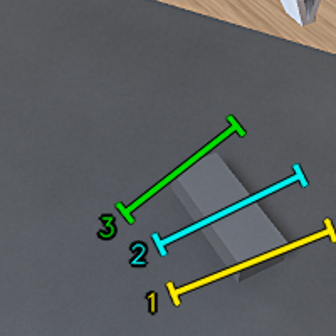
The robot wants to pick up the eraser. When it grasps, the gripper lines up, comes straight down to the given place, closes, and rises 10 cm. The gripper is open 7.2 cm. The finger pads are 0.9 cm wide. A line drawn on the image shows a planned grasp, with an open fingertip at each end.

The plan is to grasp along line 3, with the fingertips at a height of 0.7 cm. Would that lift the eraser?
No.
